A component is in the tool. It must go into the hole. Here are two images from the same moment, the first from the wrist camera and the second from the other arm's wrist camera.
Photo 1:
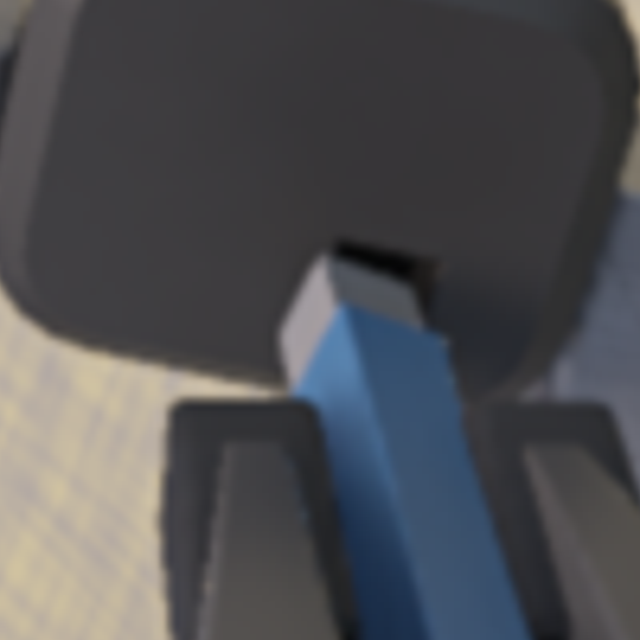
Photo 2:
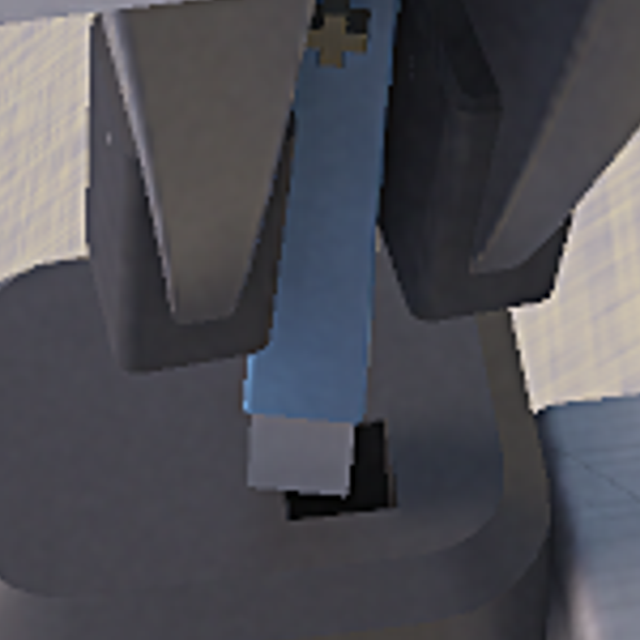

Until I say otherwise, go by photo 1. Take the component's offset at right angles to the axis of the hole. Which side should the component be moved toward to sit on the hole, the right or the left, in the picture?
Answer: right

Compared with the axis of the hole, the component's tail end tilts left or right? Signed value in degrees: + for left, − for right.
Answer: -6

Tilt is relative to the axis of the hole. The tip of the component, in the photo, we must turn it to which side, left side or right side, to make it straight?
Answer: right

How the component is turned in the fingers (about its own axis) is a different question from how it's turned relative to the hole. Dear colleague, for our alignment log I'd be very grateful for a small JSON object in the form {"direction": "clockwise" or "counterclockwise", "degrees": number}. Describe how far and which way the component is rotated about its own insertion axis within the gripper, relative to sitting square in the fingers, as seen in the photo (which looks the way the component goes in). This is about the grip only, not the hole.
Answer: {"direction": "clockwise", "degrees": 20}

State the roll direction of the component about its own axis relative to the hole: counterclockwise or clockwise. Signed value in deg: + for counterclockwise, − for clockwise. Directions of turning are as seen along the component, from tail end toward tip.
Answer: -11

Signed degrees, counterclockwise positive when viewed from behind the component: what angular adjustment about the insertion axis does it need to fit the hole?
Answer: +11

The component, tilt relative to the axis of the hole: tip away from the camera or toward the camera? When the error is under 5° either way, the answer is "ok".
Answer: ok

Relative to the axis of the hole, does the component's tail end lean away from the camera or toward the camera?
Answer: away
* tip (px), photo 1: (343, 309)
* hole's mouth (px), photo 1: (376, 296)
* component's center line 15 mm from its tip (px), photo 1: (386, 463)
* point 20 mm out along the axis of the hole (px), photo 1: (395, 497)
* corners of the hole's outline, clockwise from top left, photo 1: (338, 239), (442, 262), (414, 353), (312, 330)
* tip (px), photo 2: (301, 453)
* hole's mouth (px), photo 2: (337, 468)
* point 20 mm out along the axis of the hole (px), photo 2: (319, 198)
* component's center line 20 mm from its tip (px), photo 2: (324, 174)
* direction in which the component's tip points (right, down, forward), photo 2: [-0.08, 0.78, 0.63]
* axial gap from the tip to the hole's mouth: 1.8 mm
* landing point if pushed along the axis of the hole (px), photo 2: (303, 475)
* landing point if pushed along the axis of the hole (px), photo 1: (342, 293)

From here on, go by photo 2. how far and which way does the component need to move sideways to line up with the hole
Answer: 1.8 mm right
